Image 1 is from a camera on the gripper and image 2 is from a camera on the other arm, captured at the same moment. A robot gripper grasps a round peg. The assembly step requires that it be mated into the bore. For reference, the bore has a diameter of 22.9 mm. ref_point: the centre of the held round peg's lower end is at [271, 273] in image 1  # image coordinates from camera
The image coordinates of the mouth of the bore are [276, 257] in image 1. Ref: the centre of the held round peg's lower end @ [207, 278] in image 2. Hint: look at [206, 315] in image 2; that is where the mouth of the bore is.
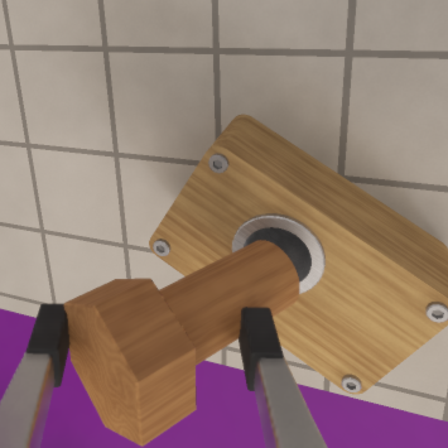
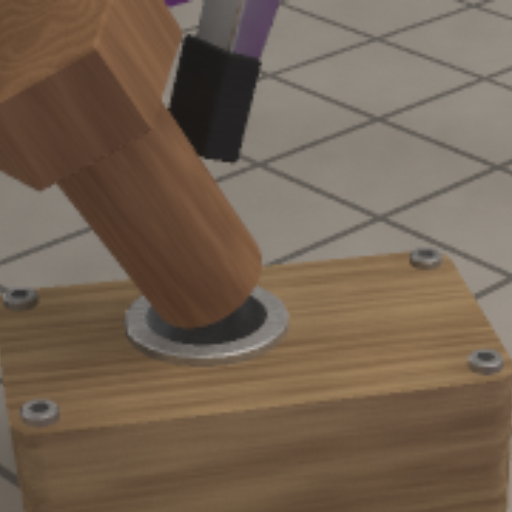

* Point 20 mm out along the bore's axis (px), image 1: [263, 293]
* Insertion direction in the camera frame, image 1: [0.39, -0.36, 0.85]
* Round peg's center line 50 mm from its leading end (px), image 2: [65, 81]
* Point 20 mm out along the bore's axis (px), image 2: [199, 216]
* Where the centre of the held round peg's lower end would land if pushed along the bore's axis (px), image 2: [209, 317]
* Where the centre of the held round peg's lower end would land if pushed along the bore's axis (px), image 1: [276, 259]
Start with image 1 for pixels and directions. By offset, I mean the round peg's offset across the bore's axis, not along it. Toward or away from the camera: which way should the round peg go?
Toward the camera
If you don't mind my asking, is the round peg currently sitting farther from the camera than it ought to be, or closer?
farther
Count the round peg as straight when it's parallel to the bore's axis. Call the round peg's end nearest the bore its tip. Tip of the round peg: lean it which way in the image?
Left
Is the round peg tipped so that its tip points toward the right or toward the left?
Its tip points toward the right.
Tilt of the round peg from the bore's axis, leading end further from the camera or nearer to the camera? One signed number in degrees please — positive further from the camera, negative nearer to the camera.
-8
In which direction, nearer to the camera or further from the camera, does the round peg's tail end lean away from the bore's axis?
Further
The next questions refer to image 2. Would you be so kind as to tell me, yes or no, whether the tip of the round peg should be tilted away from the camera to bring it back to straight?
No
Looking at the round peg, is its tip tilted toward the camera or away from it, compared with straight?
away
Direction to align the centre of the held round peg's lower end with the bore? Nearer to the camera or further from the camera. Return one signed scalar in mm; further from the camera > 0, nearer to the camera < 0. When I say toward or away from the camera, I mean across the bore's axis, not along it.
0.7
